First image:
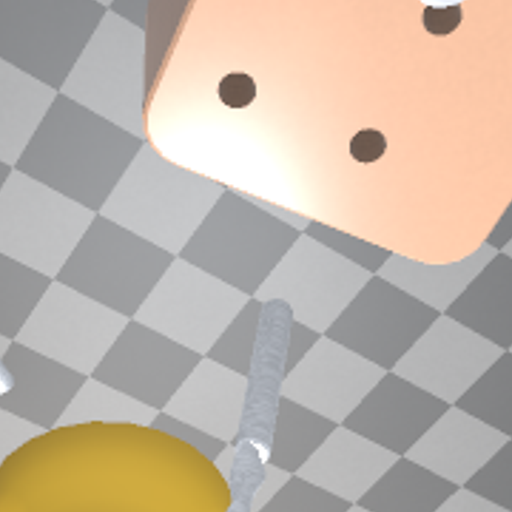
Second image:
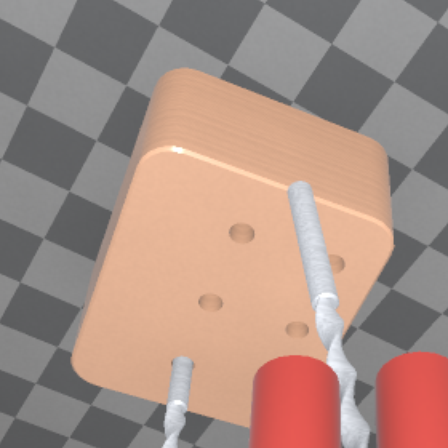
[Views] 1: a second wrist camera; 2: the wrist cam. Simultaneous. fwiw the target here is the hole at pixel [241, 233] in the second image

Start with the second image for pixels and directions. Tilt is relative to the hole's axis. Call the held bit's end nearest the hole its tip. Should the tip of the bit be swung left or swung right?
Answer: It should be swung right.

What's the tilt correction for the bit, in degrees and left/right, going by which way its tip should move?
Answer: 9° right

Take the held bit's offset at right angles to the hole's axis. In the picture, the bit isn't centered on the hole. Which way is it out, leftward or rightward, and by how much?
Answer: Rightward, 7.9 mm

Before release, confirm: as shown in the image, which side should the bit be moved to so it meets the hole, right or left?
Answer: Left

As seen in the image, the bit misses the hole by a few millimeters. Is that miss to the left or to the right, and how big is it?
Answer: To the right, 7.9 mm

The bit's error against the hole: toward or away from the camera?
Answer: Toward

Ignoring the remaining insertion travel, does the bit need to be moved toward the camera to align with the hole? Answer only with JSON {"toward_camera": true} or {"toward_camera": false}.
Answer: {"toward_camera": false}

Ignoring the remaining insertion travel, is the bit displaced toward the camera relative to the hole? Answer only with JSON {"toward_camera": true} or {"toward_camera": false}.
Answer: {"toward_camera": true}
